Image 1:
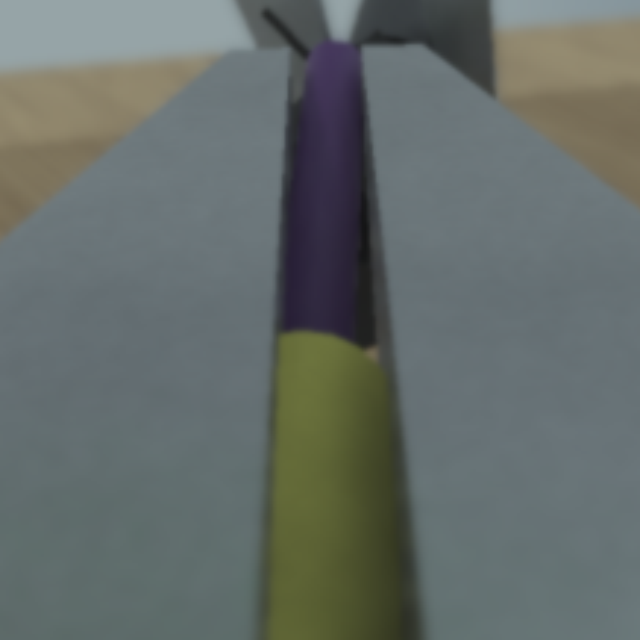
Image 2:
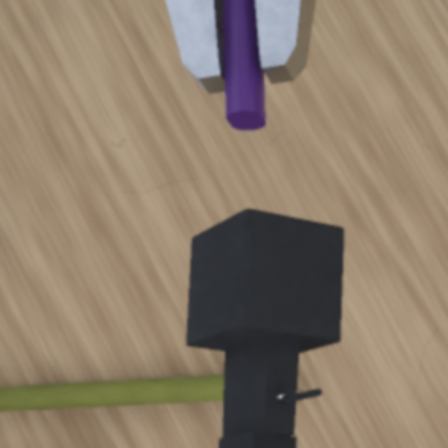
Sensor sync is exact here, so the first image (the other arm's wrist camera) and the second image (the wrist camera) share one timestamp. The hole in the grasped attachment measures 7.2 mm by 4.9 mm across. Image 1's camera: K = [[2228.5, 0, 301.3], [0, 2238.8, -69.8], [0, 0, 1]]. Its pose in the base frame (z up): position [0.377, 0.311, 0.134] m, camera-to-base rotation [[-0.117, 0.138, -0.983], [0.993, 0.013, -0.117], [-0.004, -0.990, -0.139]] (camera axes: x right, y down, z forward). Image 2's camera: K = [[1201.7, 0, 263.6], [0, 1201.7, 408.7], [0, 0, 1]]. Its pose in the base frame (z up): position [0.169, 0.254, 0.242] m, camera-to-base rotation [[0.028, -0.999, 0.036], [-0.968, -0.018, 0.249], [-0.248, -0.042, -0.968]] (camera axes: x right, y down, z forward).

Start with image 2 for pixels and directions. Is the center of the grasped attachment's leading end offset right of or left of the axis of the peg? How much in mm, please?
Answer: right, 2 mm
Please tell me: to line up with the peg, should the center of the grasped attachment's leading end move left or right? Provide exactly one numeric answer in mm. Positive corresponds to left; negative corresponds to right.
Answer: 2
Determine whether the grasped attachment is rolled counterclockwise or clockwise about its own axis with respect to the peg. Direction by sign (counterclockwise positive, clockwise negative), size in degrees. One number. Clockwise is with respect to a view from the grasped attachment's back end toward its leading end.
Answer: -42
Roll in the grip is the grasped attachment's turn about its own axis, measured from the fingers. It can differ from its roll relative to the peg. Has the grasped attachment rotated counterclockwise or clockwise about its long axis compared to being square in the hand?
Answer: clockwise
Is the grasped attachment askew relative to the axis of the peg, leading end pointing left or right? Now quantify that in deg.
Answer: right, 4 degrees
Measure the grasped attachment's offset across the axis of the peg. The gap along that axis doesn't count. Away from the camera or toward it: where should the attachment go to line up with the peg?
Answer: Toward it
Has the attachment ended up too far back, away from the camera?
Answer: Yes
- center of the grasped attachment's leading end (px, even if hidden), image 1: (358, 226)
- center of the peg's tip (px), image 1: (335, 81)
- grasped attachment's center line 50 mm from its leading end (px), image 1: (398, 51)
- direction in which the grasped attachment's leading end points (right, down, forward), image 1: [-0.11, 0.24, -0.97]
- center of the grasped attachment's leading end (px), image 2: (266, 232)
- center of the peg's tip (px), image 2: (245, 121)
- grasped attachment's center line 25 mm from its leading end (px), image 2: (258, 414)
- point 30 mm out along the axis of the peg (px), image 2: (252, 357)
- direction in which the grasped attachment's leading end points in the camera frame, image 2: [0.04, -0.99, 0.13]
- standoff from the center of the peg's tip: 10 mm
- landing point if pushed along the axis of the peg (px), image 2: (264, 162)
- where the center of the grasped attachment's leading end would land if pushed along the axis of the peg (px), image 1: (356, 271)
